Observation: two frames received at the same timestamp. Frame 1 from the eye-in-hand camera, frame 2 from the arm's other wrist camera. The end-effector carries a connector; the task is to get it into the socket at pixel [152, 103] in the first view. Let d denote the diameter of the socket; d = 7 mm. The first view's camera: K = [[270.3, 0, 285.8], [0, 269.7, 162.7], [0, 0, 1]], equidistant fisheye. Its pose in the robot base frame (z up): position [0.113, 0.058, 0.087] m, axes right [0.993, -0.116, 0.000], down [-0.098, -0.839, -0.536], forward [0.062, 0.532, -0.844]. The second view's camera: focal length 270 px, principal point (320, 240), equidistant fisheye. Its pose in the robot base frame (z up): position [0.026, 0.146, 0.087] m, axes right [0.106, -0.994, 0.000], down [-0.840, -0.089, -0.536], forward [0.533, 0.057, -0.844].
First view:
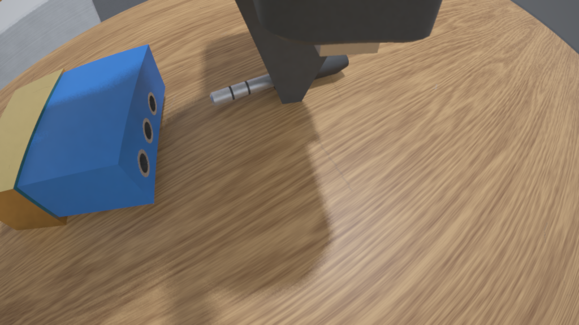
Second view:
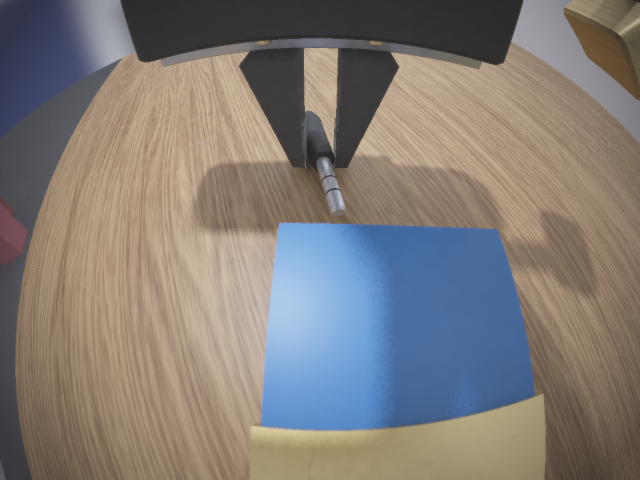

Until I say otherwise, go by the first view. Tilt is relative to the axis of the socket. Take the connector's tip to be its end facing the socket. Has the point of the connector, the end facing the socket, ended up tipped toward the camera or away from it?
Toward the camera

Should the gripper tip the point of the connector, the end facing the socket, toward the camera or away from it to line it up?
Away from it

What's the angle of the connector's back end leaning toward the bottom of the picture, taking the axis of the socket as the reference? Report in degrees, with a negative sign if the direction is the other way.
-9

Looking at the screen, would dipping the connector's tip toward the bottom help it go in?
No

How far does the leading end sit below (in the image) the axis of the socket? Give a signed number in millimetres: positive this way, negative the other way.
4

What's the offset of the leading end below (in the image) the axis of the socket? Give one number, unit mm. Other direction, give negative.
4

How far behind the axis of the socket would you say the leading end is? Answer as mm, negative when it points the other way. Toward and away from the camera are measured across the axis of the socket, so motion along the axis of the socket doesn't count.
10

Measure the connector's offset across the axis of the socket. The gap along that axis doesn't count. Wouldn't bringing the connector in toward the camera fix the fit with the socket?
Yes
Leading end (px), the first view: (211, 100)
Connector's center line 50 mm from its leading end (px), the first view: (312, 68)
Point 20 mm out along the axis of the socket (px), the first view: (197, 93)
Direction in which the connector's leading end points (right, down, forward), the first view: [-0.91, 0.36, -0.20]
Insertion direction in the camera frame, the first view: [-0.98, 0.17, -0.11]
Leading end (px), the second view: (338, 212)
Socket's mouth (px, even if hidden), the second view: (359, 254)
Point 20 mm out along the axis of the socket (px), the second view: (356, 204)
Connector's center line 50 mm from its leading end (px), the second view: (314, 135)
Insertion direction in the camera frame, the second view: [-0.02, 0.84, -0.54]
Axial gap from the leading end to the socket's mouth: 24 mm
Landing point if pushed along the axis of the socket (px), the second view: (340, 268)
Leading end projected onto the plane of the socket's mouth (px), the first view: (161, 110)

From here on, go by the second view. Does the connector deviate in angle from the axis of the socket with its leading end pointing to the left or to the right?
Right

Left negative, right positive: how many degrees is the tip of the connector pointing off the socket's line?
13°

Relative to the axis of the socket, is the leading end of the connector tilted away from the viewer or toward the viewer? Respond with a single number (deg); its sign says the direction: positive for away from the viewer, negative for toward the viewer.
3
